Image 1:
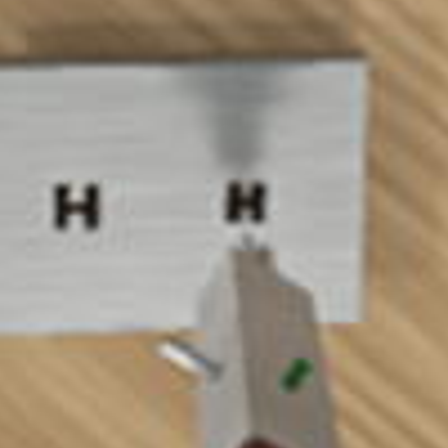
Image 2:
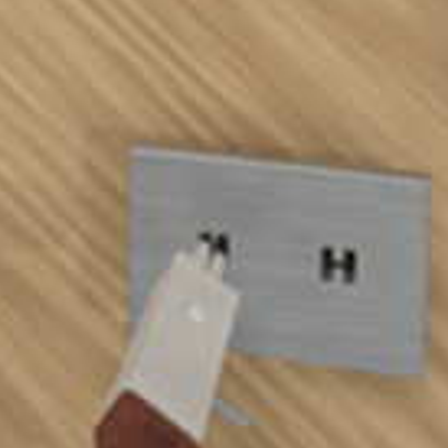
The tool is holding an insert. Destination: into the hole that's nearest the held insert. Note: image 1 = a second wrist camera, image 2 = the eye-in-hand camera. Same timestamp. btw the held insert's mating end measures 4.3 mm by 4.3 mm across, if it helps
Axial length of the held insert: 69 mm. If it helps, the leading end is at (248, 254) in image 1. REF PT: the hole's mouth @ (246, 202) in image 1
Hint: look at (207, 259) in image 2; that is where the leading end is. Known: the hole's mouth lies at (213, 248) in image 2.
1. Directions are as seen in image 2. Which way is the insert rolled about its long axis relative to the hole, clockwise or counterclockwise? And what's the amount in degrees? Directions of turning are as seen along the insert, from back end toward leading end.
Can't tell exactly from this view: somewhere between 55° clockwise and 27° clockwise. I'd look again from closer, or from another side.
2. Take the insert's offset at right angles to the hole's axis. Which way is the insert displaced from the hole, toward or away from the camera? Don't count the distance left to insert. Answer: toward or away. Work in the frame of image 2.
toward
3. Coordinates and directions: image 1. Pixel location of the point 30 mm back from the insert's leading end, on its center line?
(266, 410)
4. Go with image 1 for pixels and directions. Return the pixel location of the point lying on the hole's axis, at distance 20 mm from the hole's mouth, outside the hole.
(257, 289)
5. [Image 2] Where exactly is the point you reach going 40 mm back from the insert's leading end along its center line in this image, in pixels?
(153, 420)
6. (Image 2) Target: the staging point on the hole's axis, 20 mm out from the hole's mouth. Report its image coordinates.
(191, 315)
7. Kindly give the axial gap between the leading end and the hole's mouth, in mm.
7.9 mm
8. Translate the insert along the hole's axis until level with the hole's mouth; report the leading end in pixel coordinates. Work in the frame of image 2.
(215, 235)
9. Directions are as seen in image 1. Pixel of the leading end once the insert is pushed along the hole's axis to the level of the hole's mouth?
(244, 222)
